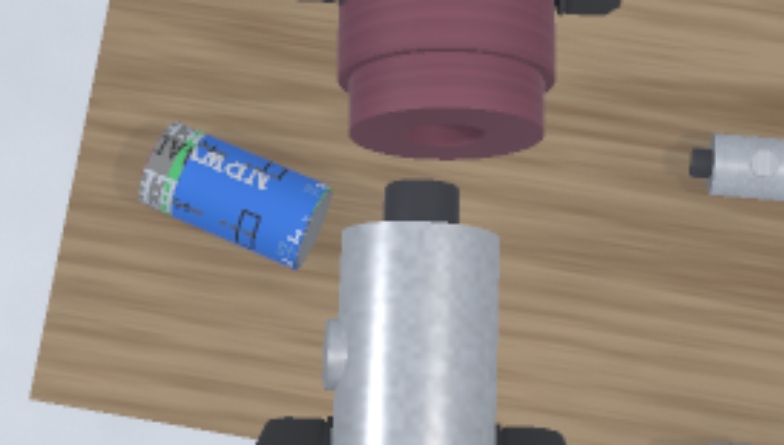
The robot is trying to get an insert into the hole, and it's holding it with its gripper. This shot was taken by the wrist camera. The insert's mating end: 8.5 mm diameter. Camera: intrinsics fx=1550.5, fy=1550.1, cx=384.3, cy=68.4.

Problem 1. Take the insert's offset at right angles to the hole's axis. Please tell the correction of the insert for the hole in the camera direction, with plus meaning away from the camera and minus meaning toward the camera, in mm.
+7 mm

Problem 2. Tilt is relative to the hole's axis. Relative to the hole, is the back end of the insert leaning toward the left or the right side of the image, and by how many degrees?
Toward the left side, 1.8 degrees

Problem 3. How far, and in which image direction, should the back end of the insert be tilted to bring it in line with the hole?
1.8° to the right

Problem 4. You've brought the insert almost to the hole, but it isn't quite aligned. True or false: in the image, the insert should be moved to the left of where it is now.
False

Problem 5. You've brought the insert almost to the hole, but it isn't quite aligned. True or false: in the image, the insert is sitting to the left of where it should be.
True

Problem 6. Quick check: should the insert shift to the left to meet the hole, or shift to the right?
It should shift to the right.
